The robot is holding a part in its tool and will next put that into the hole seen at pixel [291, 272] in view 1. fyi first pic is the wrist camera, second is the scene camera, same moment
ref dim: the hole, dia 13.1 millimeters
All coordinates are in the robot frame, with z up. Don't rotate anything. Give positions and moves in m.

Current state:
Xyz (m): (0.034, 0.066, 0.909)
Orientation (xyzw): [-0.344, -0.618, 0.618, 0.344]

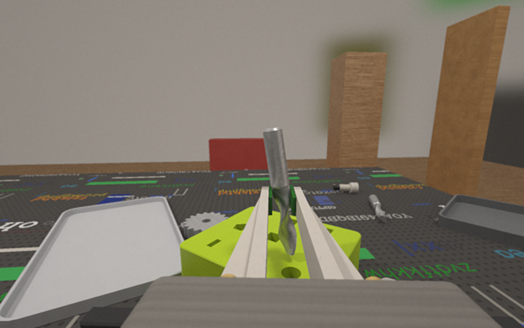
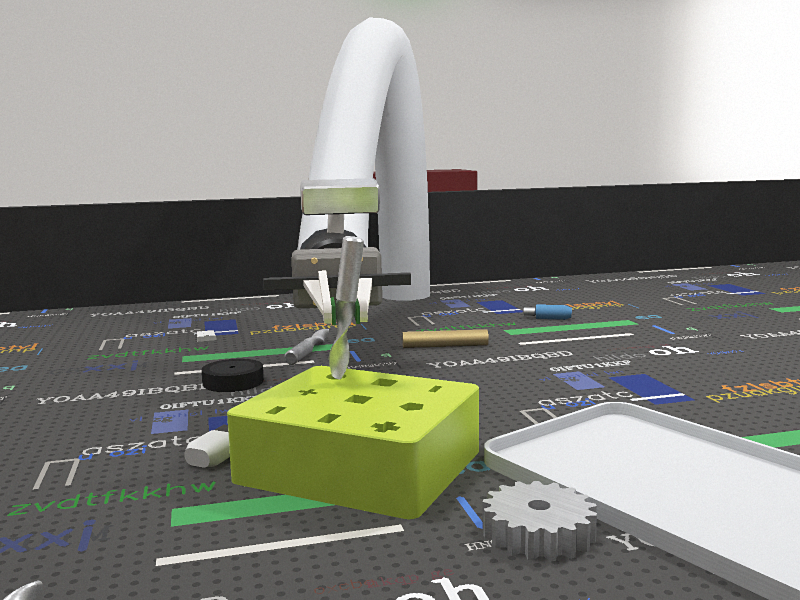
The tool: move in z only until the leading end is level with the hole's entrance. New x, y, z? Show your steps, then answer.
Now at (0.034, 0.066, 0.909)
Move by (0.000, 0.000, -0.005)
x: 0.034 + 0.000 = 0.034
y: 0.066 + 0.000 = 0.066
z: 0.909 - 0.005 = 0.904
Final answer: (0.034, 0.066, 0.904)

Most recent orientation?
[-0.344, -0.618, 0.618, 0.344]
